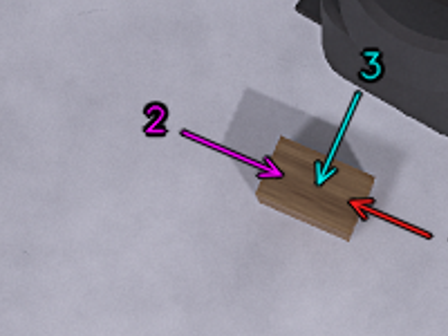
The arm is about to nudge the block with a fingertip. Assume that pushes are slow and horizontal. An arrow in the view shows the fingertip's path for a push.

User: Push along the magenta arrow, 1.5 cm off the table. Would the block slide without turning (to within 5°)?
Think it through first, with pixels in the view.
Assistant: The push goes from (183, 132) to (279, 174).
In the view, it goes mostly right.
The center of mass is at (315, 190).
The push's line passes through the center of mass.
Pushing right, through the center of mass, slides it with almost no turn.
Answer: Yes
